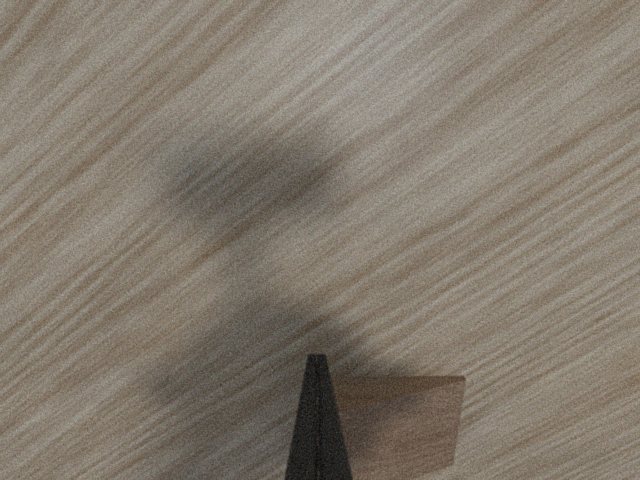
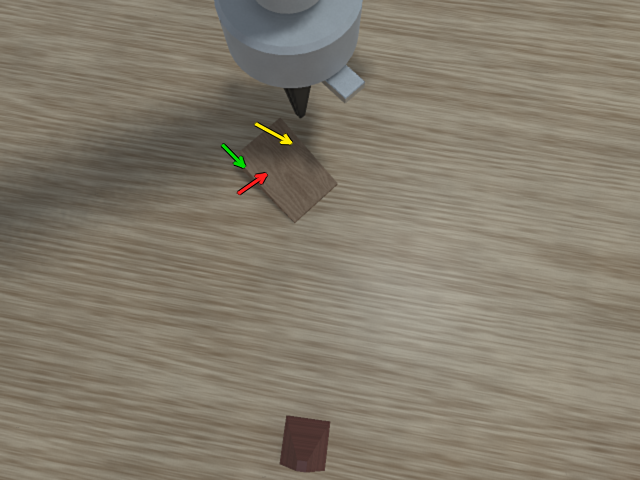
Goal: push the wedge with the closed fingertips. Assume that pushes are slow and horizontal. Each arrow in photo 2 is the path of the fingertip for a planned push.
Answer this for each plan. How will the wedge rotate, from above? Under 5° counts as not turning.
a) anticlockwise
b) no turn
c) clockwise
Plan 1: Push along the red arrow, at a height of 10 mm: b
